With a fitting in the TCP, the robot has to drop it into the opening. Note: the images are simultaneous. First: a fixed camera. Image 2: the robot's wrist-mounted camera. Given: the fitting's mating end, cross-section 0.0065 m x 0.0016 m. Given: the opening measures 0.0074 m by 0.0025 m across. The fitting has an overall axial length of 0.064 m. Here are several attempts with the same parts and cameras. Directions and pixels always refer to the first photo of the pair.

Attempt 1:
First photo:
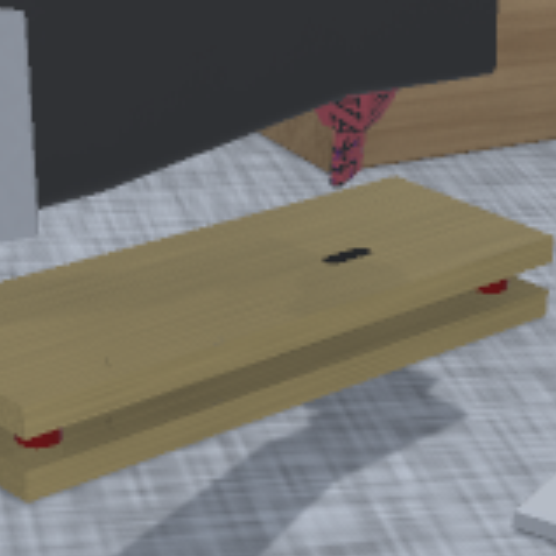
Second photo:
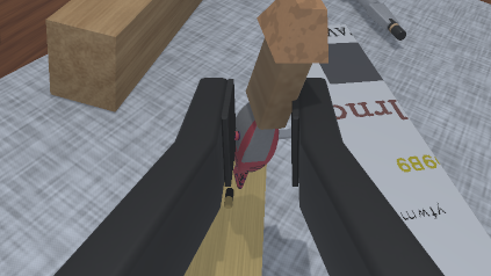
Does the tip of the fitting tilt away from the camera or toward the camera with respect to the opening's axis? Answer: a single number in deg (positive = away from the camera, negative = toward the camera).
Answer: +9
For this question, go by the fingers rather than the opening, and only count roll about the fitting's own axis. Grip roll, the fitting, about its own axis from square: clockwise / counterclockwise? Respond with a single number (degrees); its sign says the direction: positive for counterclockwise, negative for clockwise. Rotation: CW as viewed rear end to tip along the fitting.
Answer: +19
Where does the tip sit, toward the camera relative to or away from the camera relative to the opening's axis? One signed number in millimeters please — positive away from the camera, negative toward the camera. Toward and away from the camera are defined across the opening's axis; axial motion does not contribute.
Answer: -3.0
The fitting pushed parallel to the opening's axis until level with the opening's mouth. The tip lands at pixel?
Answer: [341, 264]
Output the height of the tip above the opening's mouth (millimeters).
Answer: 10.8

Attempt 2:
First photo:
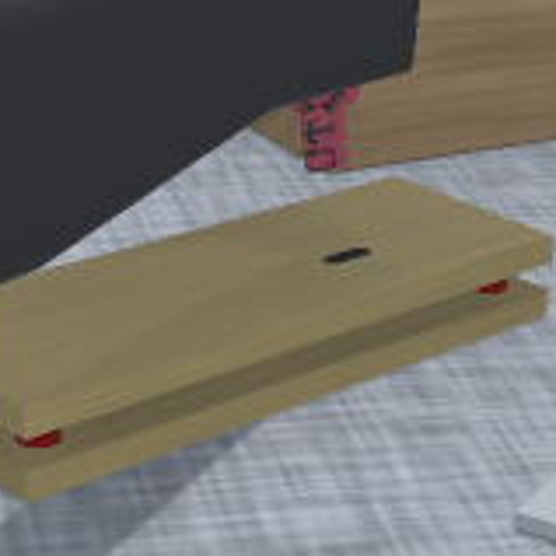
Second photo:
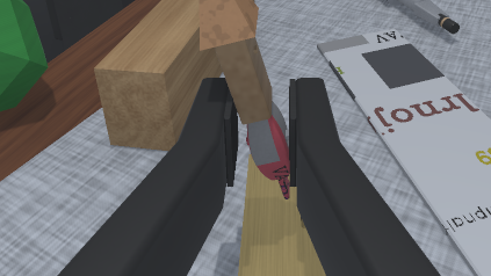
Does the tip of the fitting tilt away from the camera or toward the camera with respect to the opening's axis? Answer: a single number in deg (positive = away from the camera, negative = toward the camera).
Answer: -9
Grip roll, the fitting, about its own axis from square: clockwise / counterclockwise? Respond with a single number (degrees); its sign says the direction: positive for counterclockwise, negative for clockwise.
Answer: 0
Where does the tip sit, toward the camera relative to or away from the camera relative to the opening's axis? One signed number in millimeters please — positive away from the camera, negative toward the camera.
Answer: +3.5
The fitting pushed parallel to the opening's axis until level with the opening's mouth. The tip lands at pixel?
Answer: [324, 243]
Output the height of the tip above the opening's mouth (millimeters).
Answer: 9.5

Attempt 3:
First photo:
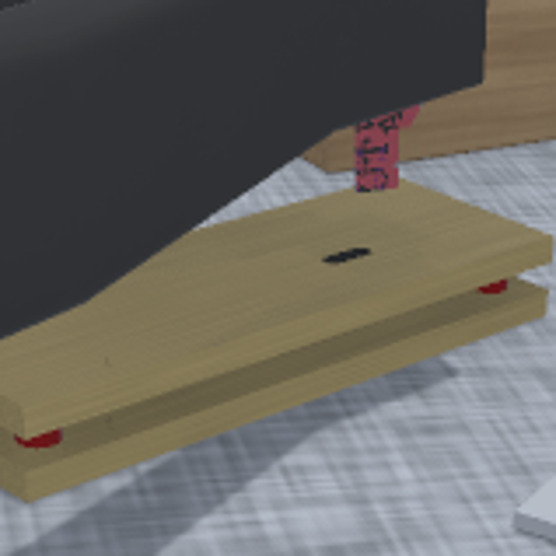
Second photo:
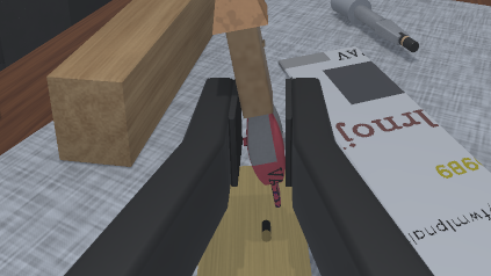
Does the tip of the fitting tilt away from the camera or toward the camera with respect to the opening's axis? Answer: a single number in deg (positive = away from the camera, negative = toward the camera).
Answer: -11
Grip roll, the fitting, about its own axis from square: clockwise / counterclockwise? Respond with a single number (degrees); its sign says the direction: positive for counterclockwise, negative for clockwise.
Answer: +3
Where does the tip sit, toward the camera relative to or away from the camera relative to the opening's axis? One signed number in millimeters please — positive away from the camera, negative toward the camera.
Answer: -1.5
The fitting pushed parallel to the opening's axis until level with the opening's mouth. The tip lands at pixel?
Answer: [372, 261]
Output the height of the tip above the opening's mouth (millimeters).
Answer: 9.0

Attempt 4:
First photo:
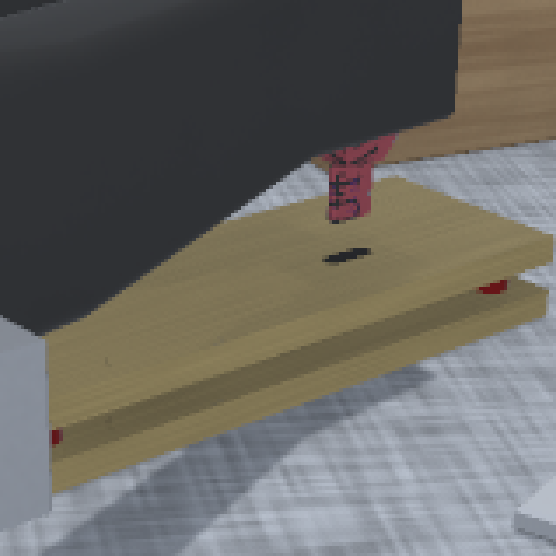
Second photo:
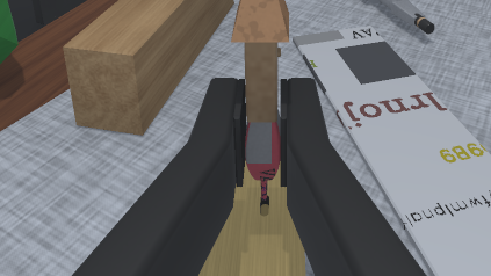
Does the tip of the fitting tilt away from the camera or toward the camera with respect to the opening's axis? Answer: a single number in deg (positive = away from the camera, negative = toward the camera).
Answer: 0
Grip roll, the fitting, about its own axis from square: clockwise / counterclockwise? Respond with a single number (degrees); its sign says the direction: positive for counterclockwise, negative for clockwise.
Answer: 0
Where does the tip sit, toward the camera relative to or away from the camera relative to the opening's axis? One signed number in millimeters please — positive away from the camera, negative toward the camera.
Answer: 0.0
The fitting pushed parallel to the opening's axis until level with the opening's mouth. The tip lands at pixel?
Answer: [347, 255]
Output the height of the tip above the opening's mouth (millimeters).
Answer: 4.8

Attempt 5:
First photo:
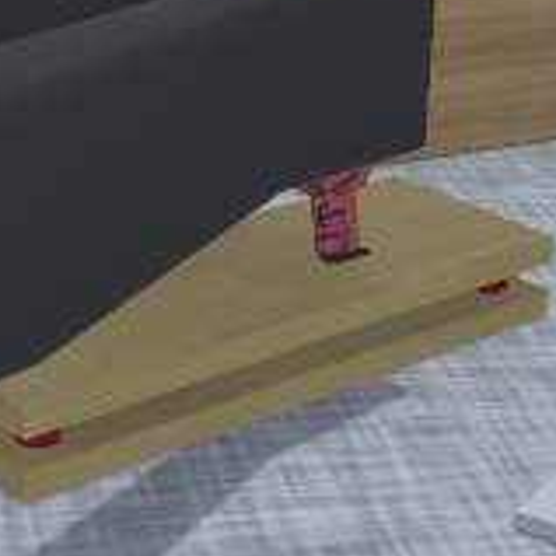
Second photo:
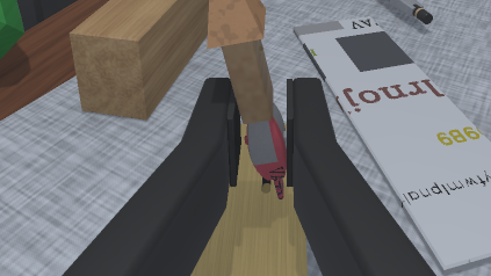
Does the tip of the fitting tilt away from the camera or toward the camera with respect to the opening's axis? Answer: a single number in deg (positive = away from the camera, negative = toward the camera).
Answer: -8
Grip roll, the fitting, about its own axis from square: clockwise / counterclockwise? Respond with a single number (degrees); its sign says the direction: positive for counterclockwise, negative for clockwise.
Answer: 0
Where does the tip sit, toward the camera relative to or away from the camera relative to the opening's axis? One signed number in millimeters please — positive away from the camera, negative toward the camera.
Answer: -7.1
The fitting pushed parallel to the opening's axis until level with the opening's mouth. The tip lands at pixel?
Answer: [337, 276]
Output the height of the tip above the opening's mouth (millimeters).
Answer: 3.1

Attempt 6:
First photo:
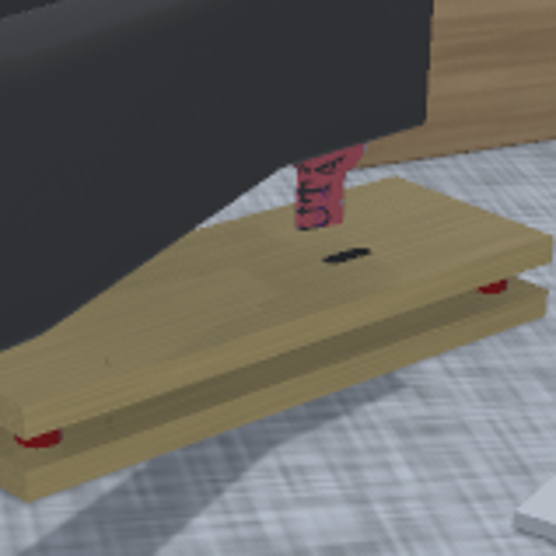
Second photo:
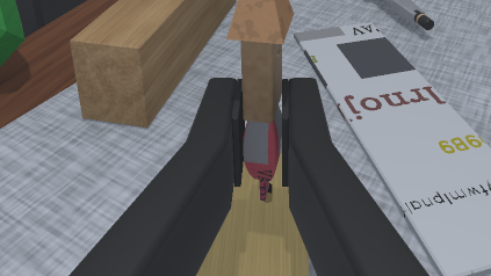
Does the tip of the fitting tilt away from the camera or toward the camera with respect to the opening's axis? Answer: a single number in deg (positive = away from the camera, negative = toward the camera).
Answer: 0
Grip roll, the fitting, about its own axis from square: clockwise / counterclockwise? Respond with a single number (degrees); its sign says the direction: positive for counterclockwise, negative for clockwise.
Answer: -10
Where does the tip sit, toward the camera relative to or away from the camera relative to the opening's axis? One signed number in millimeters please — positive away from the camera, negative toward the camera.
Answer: -2.4
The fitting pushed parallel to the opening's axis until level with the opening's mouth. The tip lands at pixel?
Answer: [317, 261]
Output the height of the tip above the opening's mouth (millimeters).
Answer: 4.5
